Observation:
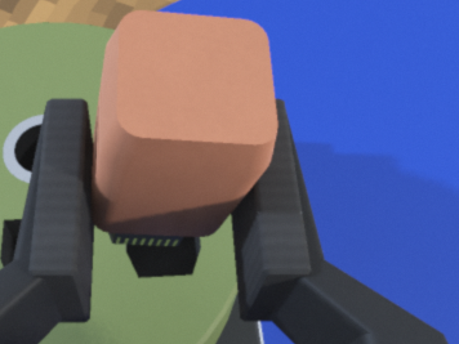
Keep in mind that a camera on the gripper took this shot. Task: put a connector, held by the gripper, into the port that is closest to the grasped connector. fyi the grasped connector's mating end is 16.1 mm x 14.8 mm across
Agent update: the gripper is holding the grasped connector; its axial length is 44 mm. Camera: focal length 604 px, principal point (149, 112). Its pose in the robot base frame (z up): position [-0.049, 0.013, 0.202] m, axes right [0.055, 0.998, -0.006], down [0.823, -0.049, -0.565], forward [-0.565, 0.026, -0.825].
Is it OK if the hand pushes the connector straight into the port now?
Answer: No. Swing the connector's tail end 8.5 degrees left and 6.0 degrees away from the camera, pivoting on its tip. Turn it 2.8 degrees counterclockwise, as seen from its tail end. Shift the connector 0.35 cm right and 0.45 cm away from the camera. Then slide it straight in.
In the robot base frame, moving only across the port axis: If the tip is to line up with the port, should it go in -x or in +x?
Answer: -x
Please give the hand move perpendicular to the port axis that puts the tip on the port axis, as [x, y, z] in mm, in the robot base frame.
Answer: [-4.2, 3.8, 0.0]
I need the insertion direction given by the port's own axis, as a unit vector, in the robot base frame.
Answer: [0.00, 0.00, -1.00]
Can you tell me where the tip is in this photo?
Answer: (145, 204)
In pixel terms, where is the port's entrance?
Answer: (163, 242)
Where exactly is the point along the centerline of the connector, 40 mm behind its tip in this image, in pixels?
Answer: (190, 90)
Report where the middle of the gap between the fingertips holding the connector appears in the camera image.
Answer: (163, 137)
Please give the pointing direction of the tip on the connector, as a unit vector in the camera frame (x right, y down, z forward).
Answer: [-0.14, 0.47, 0.87]
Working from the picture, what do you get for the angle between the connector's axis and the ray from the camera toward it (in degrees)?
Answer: 21.1 degrees
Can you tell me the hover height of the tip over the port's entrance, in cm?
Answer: 2.86 cm
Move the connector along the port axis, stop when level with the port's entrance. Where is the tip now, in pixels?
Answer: (146, 262)
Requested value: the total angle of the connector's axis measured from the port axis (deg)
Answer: 10.4 degrees
